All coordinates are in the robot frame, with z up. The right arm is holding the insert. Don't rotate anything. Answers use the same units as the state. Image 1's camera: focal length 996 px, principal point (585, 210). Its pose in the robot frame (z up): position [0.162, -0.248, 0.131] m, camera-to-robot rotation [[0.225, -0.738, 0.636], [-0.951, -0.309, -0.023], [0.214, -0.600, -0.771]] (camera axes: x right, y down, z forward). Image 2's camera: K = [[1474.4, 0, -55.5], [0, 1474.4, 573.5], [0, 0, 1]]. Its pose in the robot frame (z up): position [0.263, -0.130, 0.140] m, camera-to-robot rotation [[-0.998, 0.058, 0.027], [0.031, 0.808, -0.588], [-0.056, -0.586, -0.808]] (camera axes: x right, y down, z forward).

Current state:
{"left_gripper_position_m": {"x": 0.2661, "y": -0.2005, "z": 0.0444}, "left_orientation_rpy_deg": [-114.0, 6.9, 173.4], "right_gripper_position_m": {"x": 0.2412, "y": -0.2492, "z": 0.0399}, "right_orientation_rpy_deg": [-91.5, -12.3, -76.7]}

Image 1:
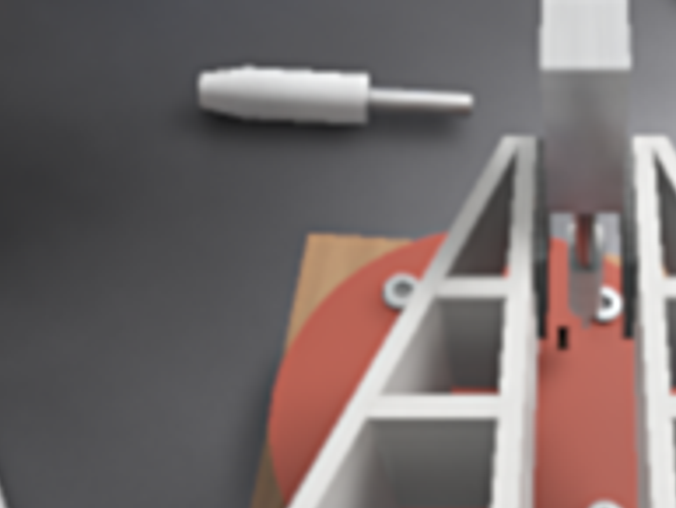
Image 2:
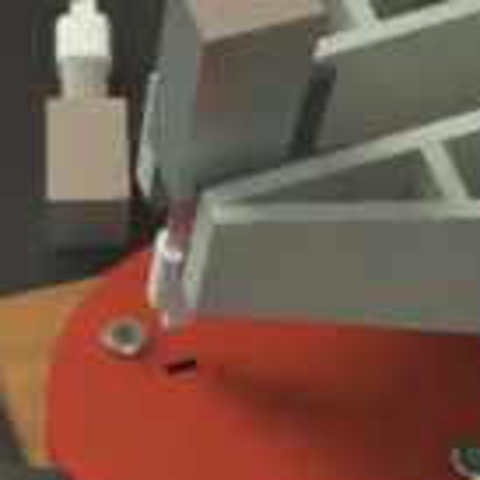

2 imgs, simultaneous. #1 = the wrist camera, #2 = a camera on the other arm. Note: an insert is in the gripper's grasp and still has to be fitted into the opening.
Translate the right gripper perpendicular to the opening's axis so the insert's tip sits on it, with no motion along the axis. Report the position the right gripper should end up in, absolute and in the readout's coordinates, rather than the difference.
{"x": 0.2404, "y": -0.2468, "z": 0.0396}

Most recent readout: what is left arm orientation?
[-114.0, 6.9, 173.4]
